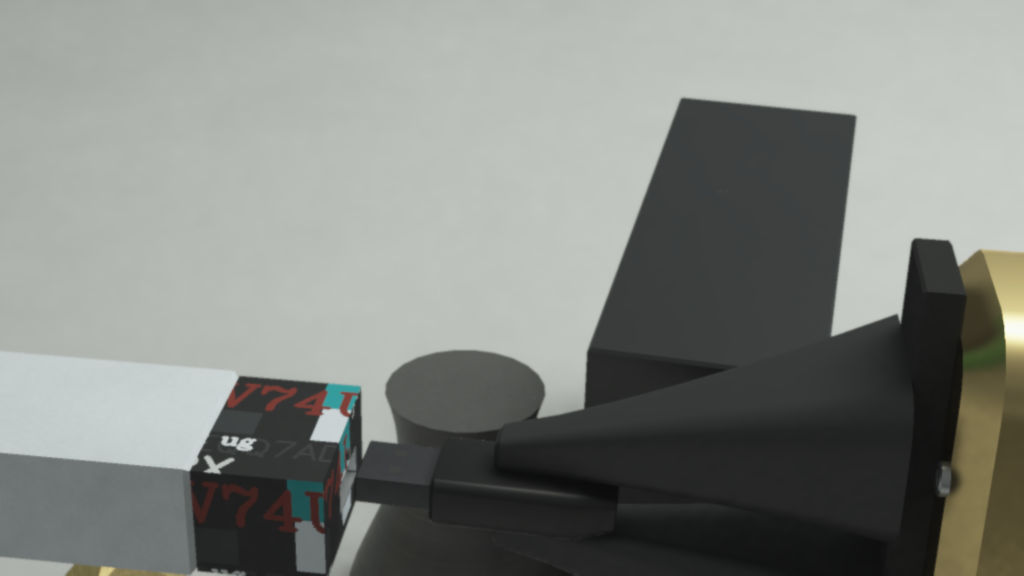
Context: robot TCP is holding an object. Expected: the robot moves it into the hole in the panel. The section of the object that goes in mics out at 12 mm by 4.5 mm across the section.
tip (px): (362, 470)
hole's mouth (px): (348, 480)
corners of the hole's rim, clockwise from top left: (355, 447), (355, 472), (340, 513), (339, 489)
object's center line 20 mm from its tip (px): (487, 484)
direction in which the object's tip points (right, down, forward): [-0.99, -0.10, 0.09]
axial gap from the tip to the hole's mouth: 4.2 mm
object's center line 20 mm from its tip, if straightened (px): (487, 481)
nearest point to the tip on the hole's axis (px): (373, 482)
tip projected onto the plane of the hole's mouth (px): (336, 467)
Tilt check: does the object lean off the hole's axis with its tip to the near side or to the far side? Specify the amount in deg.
near side, 1 degree
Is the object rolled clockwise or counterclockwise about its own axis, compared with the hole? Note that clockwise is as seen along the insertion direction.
clockwise
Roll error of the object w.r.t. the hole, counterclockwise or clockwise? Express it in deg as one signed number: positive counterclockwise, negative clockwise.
-4
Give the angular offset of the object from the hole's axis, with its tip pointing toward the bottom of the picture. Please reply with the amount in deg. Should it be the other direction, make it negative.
-1
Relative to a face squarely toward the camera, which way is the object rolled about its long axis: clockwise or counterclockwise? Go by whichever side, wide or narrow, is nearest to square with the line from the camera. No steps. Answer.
counterclockwise
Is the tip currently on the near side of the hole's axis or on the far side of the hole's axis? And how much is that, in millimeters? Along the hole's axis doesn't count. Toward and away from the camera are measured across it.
near side, 11.1 mm
